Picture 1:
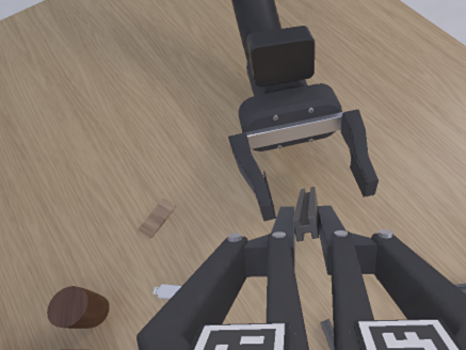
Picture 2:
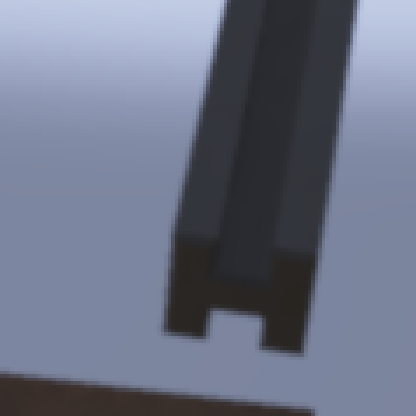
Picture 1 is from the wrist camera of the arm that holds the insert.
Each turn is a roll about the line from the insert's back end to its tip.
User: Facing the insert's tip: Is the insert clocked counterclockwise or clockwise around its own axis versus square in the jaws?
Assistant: Clockwise
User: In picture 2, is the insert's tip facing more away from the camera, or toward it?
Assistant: Toward
